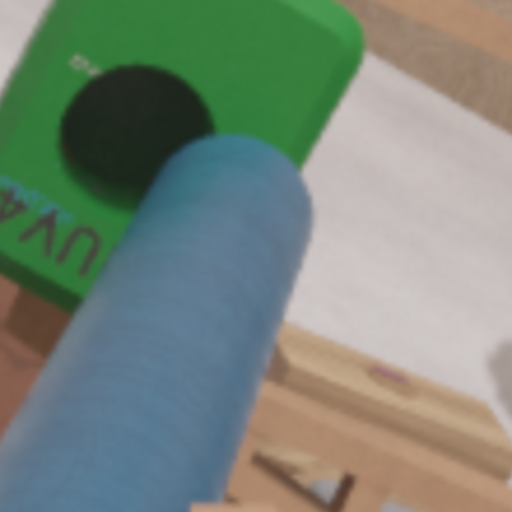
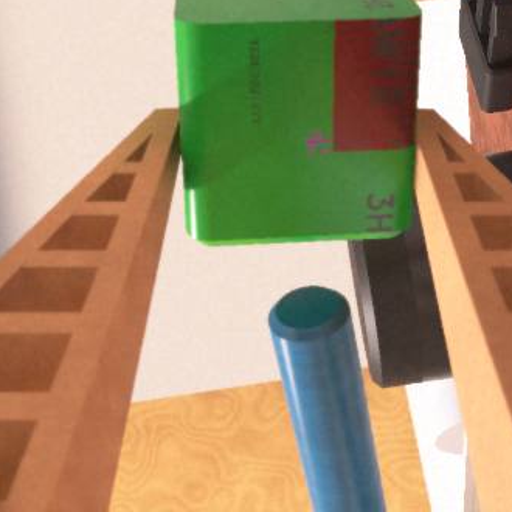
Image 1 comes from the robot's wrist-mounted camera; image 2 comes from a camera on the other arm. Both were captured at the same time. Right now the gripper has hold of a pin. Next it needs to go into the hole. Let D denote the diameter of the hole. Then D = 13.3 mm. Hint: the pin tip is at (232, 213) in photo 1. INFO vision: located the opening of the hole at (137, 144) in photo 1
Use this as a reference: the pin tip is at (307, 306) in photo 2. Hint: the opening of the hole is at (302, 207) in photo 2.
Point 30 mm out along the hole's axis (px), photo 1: (144, 189)
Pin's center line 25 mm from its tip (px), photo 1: (193, 298)
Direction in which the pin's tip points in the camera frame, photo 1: [0.14, -0.36, 0.92]
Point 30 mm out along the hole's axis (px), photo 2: (302, 363)
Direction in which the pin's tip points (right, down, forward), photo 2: [-0.17, -0.86, -0.48]
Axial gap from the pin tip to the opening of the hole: 13 mm
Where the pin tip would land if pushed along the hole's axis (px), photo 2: (307, 232)
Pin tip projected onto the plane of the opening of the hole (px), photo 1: (224, 192)

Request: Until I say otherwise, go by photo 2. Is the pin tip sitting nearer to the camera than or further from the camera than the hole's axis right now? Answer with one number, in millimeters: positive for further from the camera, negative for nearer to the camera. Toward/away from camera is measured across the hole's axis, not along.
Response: -8

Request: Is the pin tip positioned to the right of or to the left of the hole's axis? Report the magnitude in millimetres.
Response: 1 mm right

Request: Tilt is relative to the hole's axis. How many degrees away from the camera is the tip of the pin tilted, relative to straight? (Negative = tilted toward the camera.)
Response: -6°

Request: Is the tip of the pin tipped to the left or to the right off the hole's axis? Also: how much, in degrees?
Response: 9° left

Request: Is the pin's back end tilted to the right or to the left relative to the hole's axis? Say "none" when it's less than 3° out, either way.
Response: Right

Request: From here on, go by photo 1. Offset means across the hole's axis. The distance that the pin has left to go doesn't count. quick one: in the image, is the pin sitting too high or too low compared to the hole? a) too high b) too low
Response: b

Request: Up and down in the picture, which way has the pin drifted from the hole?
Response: Down

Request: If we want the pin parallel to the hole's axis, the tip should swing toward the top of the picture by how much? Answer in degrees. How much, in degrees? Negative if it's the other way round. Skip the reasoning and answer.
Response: -6

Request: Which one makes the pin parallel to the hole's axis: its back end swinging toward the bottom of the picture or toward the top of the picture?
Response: Up

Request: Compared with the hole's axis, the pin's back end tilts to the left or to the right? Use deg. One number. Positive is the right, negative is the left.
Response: -9

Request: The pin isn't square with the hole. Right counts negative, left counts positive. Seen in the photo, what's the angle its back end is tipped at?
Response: 9°
